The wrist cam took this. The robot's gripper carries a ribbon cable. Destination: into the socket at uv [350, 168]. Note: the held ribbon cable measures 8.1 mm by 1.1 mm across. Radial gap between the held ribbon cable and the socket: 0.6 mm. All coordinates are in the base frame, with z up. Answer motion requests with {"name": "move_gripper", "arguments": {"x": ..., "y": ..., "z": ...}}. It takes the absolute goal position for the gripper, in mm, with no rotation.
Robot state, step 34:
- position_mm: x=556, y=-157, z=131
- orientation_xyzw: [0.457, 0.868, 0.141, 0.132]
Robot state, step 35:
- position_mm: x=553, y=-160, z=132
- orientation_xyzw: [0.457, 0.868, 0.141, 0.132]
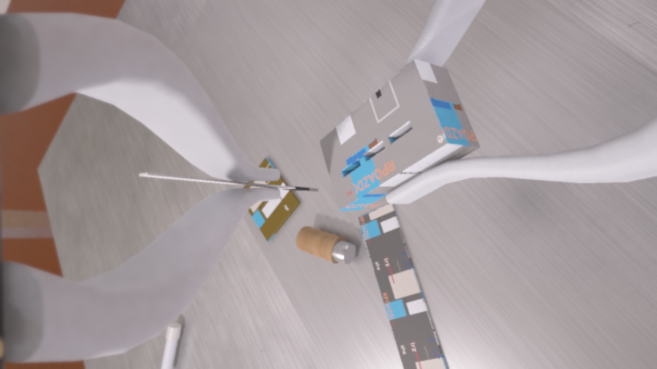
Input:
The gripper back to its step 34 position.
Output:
{"name": "move_gripper", "arguments": {"x": 556, "y": -157, "z": 131}}
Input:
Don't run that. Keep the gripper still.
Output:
{"name": "move_gripper", "arguments": {"x": 553, "y": -160, "z": 132}}
